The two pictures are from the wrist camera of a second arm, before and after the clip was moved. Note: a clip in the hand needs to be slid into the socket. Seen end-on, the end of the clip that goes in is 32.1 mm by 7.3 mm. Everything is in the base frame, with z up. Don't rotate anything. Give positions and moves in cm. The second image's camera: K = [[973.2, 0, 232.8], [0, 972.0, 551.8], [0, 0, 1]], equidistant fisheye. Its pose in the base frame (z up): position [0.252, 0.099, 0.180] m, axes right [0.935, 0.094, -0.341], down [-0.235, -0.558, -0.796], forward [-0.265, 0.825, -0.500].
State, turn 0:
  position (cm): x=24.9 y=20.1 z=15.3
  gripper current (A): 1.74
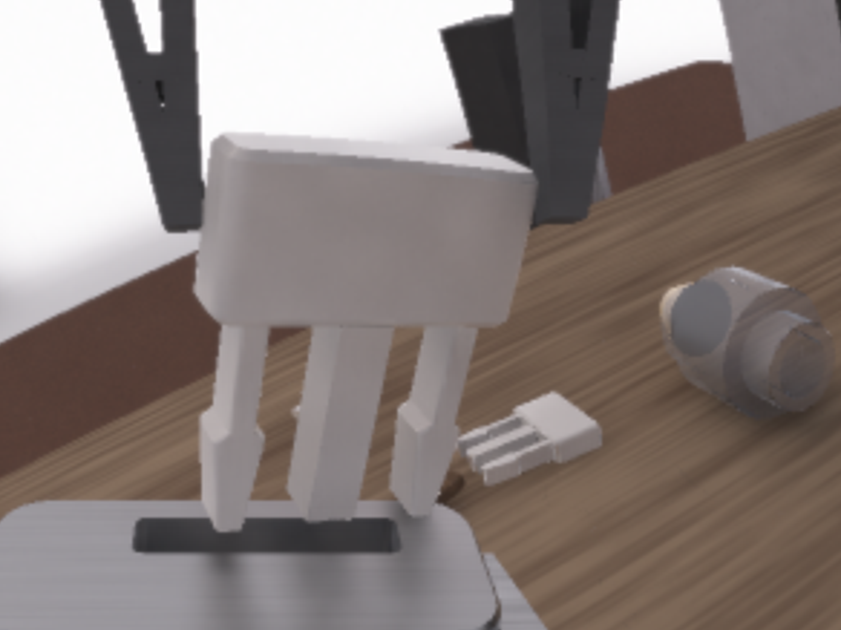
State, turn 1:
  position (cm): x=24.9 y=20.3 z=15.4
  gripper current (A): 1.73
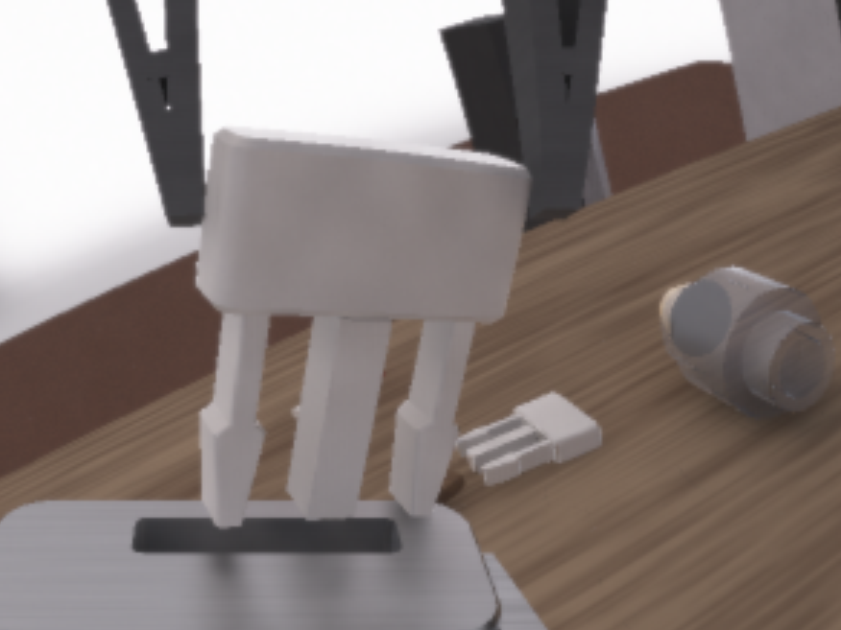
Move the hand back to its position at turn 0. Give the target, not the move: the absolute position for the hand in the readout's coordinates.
x=24.9 y=20.1 z=15.3
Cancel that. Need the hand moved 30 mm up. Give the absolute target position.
x=24.9 y=20.3 z=18.4
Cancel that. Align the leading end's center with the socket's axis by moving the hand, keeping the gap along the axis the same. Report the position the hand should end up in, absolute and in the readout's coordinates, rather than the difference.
x=24.3 y=19.9 z=15.6
